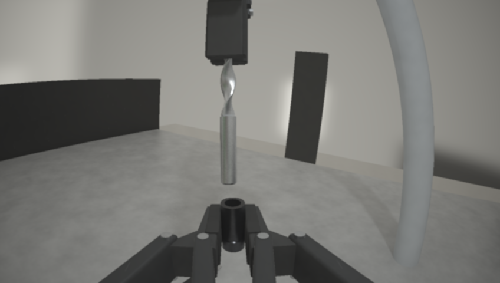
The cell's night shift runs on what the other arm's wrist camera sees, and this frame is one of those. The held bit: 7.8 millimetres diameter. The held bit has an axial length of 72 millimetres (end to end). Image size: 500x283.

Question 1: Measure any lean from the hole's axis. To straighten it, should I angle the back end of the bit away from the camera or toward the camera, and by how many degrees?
Toward the camera, 13.4 degrees
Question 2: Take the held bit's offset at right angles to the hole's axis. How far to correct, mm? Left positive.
-2 mm
